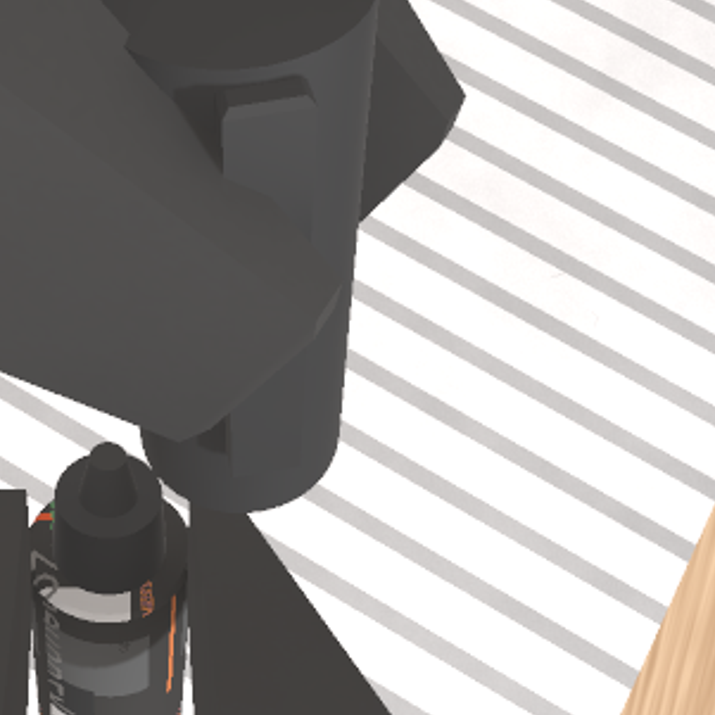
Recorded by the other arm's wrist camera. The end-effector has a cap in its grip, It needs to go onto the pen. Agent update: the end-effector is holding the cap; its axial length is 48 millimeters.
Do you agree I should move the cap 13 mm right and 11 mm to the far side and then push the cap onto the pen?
No. That move goes the wrong way. Swing the cap's tail end 4° right and 7° to the far side, pivoting on its leading end. Shift the cap 13 mm left and 11 mm to the far side. Then guide it straight on.
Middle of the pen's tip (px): [108, 456]
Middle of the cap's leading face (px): [238, 427]
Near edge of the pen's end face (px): [106, 470]
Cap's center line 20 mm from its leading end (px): [235, 282]
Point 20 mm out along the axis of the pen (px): [106, 322]
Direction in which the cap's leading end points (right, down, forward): [0.09, 0.67, 0.74]
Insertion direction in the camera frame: [0.01, 0.76, 0.66]
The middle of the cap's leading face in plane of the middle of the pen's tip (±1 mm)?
No
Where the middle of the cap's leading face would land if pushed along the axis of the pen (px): [226, 551]
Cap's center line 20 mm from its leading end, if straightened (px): [255, 259]
